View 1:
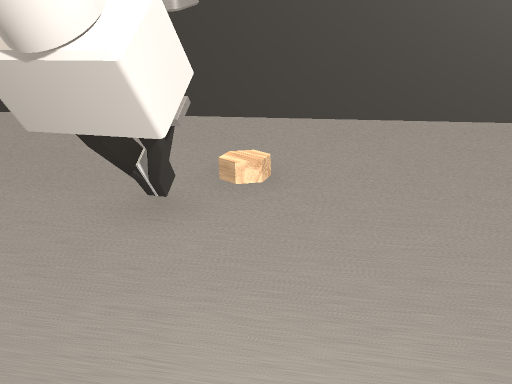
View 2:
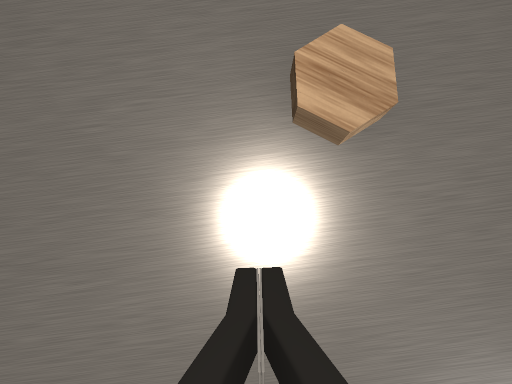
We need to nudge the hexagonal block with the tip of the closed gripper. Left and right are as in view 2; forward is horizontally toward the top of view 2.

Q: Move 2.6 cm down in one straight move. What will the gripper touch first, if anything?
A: The table

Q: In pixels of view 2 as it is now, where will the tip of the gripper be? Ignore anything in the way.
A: [259, 277]

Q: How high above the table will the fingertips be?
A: -1.4 cm
